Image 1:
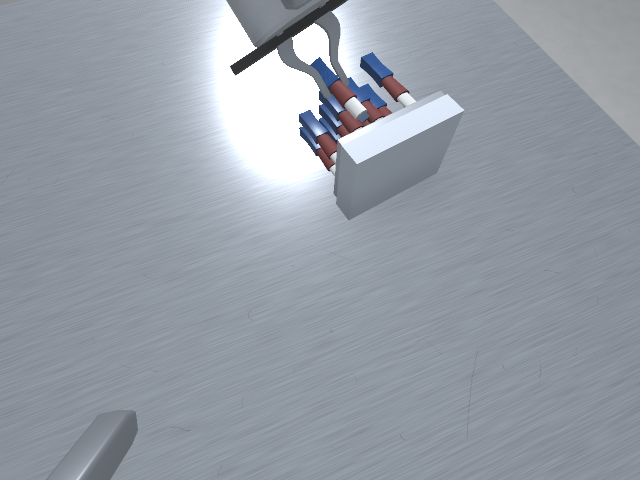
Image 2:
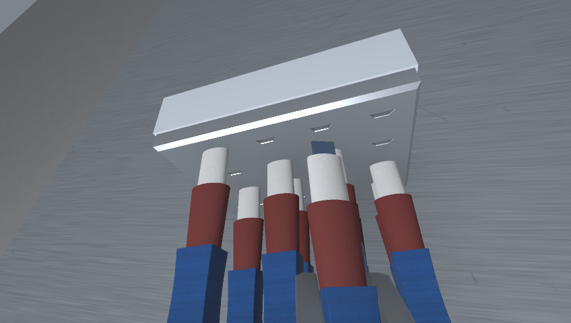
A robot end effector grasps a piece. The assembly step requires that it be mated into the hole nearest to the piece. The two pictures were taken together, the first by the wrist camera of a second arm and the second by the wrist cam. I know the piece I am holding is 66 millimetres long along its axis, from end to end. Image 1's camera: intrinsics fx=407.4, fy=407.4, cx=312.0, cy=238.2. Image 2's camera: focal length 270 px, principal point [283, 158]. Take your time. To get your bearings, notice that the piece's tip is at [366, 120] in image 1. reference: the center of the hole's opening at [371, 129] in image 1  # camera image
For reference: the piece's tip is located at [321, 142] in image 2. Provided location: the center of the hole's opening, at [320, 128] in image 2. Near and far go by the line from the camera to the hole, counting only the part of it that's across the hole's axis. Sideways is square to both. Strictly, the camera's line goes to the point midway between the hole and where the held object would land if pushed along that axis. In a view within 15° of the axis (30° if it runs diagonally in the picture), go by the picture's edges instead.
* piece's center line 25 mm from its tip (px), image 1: [346, 98]
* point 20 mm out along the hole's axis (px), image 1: [355, 111]
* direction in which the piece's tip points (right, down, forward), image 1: [0.52, 0.75, -0.41]
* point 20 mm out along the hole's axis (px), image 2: [329, 183]
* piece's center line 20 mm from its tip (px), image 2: [331, 205]
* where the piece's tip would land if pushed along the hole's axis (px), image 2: [318, 123]
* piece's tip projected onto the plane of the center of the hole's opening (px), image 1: [372, 127]

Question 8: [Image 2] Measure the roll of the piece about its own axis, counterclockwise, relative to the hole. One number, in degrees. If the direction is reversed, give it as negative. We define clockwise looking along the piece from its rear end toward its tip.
-25

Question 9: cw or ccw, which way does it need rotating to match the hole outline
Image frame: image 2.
ccw

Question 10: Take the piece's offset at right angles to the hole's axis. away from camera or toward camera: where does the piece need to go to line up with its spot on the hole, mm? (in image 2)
away from camera, 2 mm

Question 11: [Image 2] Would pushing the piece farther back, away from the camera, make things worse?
No

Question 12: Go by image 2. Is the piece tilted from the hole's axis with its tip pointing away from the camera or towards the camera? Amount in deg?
1 degree towards

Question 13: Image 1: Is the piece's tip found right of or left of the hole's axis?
right

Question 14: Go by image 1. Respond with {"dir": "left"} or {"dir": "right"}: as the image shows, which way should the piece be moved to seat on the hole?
{"dir": "left"}

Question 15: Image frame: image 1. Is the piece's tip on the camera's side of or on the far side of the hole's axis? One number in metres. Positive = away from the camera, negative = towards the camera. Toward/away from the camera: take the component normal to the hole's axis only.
-0.002

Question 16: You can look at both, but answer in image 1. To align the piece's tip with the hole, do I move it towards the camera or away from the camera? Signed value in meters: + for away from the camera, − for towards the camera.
0.002
